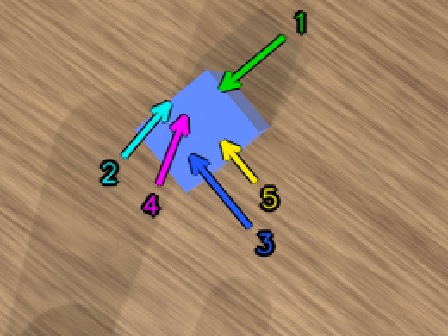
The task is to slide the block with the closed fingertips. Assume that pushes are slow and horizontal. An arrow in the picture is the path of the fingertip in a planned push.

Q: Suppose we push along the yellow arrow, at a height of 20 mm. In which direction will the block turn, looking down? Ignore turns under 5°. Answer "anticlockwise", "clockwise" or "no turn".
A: no turn
